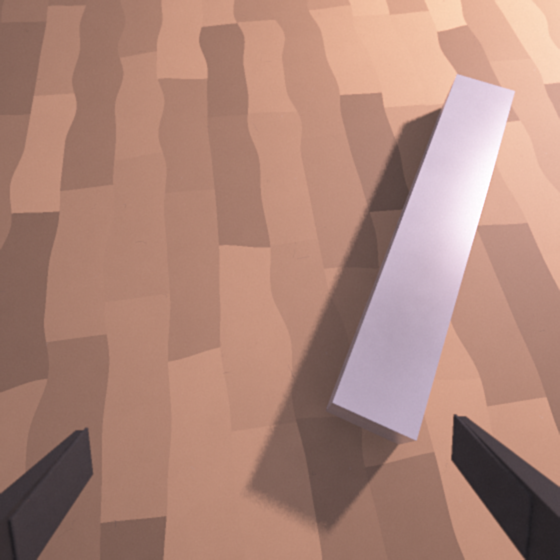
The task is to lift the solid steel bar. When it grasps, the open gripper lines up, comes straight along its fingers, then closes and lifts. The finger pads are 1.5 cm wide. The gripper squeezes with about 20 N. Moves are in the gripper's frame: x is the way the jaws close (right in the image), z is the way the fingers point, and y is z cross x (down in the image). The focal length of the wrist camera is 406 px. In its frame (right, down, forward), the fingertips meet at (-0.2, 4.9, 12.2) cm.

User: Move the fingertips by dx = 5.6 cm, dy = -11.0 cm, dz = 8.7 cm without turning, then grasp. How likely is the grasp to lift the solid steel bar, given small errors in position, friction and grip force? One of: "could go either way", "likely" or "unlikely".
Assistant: unlikely

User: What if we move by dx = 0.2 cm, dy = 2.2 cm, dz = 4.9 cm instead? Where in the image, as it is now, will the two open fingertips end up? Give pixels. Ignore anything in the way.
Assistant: (151, 431) and (404, 422)

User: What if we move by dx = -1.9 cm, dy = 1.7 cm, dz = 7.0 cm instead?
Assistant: (117, 398) and (345, 390)

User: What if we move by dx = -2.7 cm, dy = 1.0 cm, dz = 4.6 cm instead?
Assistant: (76, 409) and (338, 400)
